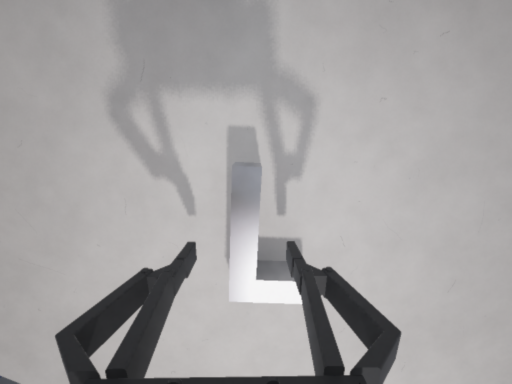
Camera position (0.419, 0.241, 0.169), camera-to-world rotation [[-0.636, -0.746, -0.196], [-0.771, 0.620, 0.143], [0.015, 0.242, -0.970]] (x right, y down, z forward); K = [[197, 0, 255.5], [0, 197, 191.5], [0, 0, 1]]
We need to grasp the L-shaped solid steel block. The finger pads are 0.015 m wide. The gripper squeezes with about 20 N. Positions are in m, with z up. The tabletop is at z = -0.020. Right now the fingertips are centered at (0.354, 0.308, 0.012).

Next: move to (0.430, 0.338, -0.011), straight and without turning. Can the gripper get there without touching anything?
No.

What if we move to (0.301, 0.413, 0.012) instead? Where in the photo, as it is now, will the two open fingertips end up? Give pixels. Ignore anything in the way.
(157, 347) and (235, 346)

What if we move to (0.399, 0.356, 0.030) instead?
(106, 258) and (207, 258)

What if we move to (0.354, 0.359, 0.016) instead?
(153, 286) and (241, 285)
